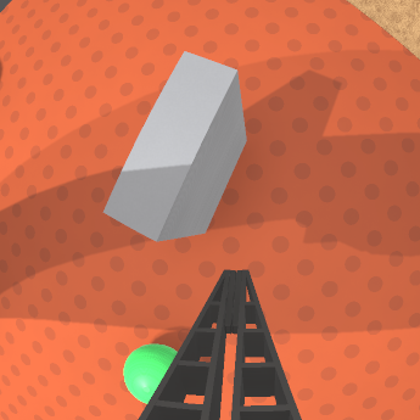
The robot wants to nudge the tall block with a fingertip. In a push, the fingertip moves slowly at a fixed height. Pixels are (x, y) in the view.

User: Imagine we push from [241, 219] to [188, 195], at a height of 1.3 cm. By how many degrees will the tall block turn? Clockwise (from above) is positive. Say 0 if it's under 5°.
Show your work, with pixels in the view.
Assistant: In the view, it goes mostly left.
The center of mass is at [196, 165]. Projected to the push's height, it's at [207, 176].
The push's line passes below the center of mass.
Pushing left, below the center of mass, turns it clockwise.
Answer: 32
